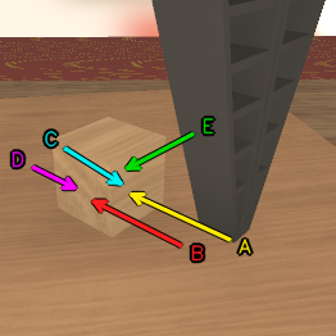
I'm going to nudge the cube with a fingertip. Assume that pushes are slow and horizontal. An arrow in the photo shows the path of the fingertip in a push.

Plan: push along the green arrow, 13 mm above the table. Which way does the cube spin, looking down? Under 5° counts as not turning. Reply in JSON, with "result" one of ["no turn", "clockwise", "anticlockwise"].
{"result": "no turn"}
